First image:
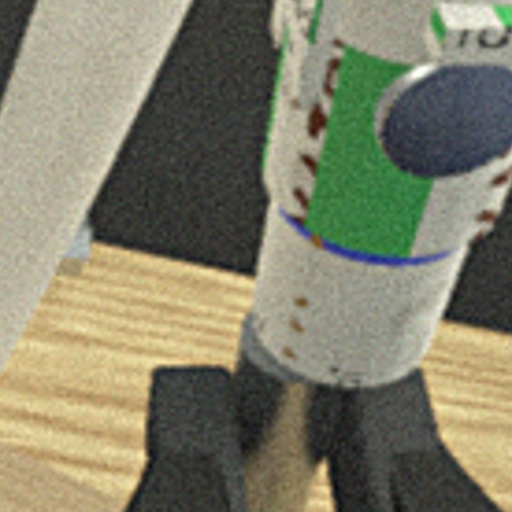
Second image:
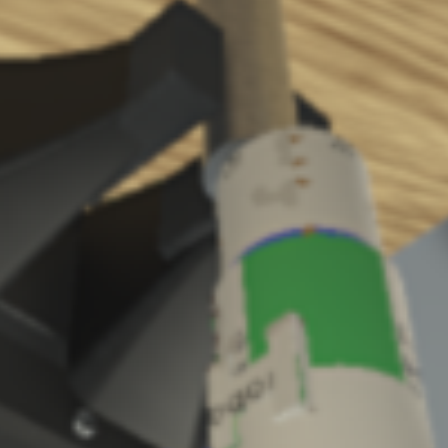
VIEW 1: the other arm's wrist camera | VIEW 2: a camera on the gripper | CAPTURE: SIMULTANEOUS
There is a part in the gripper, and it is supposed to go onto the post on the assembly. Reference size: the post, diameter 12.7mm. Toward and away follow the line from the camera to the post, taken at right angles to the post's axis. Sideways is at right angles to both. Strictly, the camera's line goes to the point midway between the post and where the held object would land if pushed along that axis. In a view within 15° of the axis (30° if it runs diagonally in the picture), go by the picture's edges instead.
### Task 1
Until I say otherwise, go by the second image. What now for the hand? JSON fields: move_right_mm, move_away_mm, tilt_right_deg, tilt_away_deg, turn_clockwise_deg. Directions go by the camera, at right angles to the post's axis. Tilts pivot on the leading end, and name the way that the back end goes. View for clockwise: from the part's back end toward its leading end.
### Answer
{"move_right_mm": -4.7, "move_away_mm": -2.3, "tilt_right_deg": 0, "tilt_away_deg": 1, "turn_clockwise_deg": 0}
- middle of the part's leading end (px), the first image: (339, 320)
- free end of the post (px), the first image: (298, 338)
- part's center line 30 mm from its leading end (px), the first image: (402, 95)
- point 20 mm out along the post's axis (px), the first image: (333, 202)
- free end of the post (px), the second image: (253, 175)
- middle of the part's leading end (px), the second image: (291, 186)
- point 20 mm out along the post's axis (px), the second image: (262, 289)
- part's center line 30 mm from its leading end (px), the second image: (314, 362)
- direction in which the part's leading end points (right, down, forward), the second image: [0.02, -0.78, 0.63]
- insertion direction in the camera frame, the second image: [0.02, -0.79, 0.62]
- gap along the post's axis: 0.3 mm
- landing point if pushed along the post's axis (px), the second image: (291, 184)
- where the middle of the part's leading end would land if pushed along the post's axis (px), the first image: (338, 322)
